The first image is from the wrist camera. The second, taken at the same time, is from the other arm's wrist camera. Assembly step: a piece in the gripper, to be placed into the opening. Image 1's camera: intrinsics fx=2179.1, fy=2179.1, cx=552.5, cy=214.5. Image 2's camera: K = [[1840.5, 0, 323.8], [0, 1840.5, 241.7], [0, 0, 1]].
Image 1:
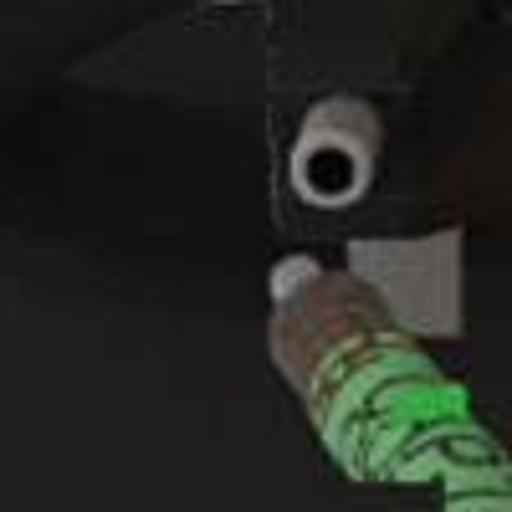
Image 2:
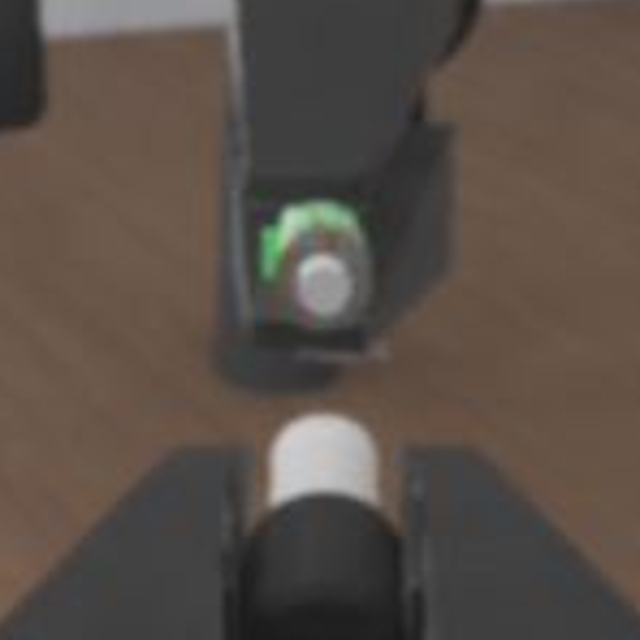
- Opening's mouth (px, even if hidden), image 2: x=324, y=457
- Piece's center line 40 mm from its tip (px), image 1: x=437, y=486
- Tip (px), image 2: x=324, y=291
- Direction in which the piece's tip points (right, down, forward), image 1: [-0.34, -0.31, 0.89]
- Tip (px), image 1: x=296, y=281
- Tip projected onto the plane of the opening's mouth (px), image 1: x=331, y=171
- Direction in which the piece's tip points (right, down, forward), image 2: [0.01, 0.08, -1.00]
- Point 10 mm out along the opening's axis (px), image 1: x=318, y=206
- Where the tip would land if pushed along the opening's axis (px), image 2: x=324, y=459
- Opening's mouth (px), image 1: x=330, y=171

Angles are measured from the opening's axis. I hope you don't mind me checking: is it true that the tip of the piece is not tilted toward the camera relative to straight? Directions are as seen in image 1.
Yes
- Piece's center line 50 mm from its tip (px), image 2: x=320, y=245
